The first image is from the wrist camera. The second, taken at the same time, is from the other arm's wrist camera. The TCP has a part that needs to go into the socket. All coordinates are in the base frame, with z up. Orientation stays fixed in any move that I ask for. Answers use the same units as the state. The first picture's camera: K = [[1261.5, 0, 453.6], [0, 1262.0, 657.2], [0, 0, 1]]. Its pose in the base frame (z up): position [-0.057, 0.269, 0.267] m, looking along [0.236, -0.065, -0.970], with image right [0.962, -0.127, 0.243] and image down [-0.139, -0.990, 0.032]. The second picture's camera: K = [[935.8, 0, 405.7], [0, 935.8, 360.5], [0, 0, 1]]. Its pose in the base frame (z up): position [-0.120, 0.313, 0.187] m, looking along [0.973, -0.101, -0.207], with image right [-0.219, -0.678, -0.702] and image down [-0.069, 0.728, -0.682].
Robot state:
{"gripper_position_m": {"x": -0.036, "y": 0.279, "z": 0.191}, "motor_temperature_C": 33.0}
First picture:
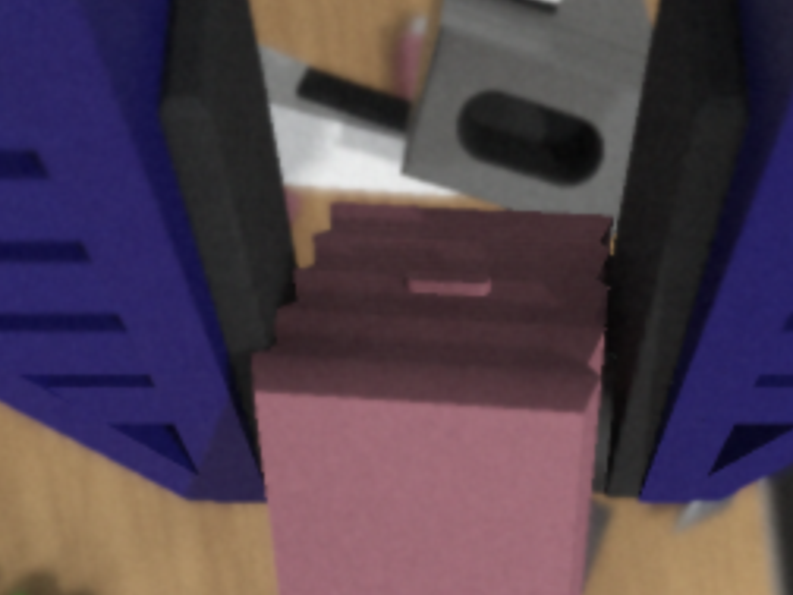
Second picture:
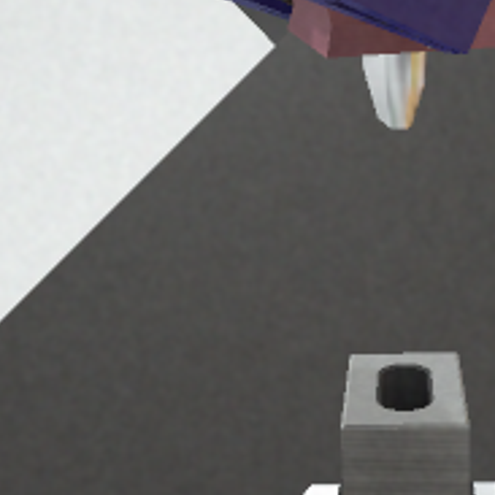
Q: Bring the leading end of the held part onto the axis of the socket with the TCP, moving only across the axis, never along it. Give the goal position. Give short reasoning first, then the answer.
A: Now at {"x": -0.036, "y": 0.279, "z": 0.191}
Move by {"x": 0.003, "y": -0.002, "z": 0.000}
x: -0.036 + 0.003 = -0.033
y: 0.279 - 0.002 = 0.277
z: 0.191 + 0.000 = 0.191
So: {"x": -0.033, "y": 0.277, "z": 0.191}
